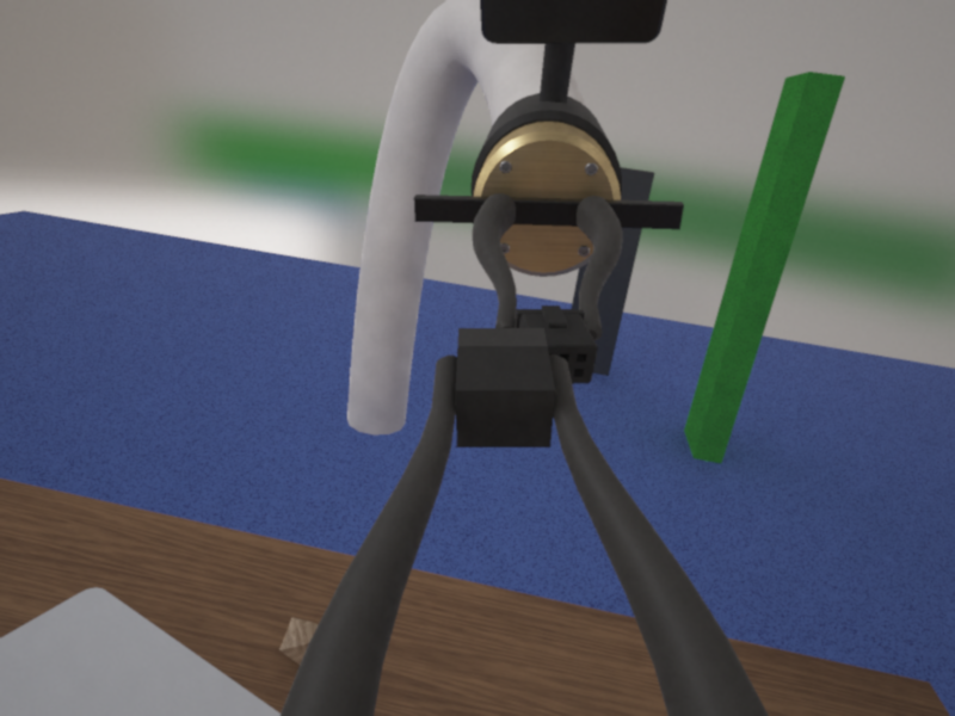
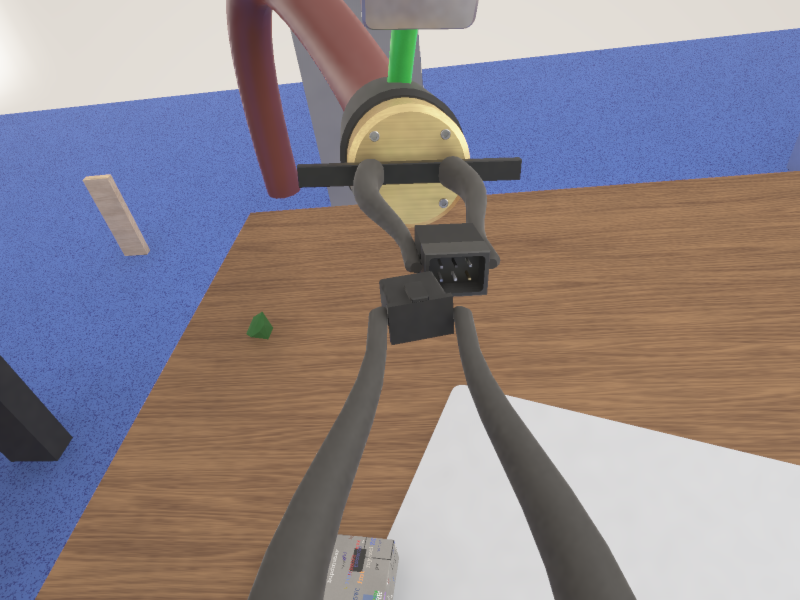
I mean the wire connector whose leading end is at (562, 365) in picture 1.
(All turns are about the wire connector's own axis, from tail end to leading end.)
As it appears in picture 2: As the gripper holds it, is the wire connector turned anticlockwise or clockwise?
Anticlockwise
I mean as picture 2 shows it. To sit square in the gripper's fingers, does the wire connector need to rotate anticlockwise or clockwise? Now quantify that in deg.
Clockwise, 4°
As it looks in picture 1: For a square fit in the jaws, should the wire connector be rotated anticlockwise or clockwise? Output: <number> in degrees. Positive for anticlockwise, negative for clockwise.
4
